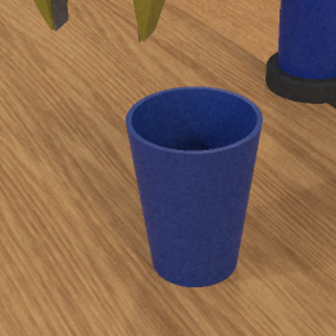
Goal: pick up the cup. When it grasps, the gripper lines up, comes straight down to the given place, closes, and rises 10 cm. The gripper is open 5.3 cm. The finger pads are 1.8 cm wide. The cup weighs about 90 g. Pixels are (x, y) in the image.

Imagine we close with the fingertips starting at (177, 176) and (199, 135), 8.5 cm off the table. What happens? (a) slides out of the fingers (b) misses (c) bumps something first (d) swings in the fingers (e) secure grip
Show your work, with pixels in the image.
Way in: a finger hits the cup at (185, 89).
Answer: c
